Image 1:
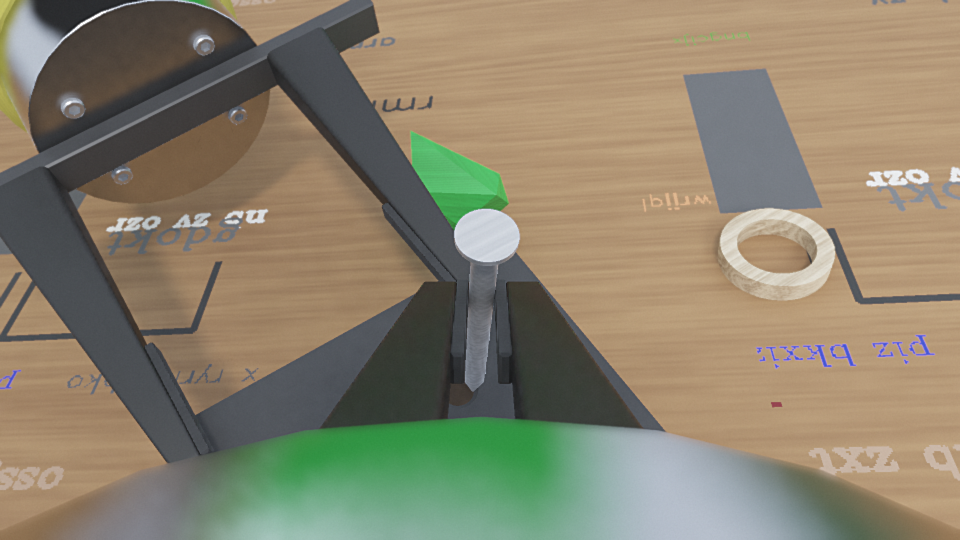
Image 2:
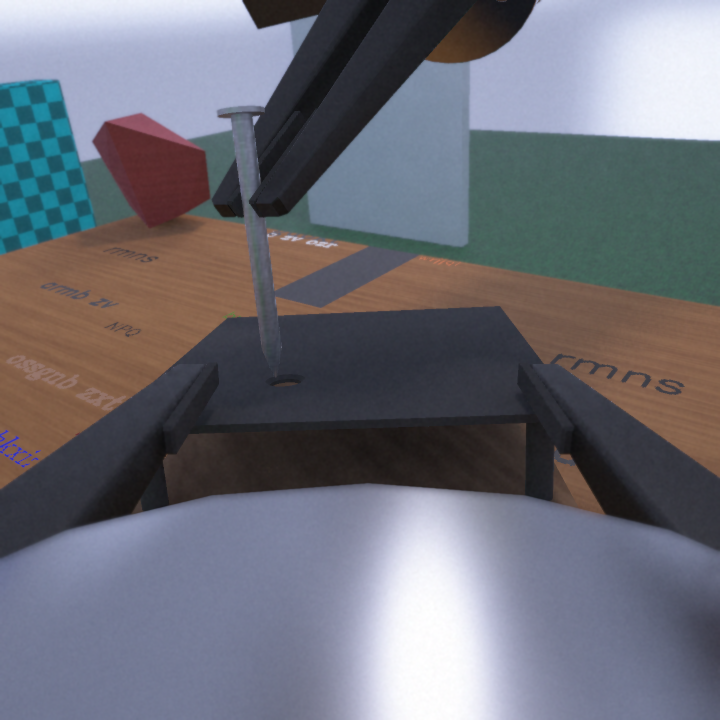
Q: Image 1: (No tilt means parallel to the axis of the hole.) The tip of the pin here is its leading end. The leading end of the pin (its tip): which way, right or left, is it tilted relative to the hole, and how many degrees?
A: Left, 2.7°
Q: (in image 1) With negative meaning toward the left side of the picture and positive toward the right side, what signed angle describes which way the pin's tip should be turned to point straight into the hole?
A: +2.7°
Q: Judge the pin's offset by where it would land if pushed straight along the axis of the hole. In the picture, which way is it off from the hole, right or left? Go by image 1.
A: right
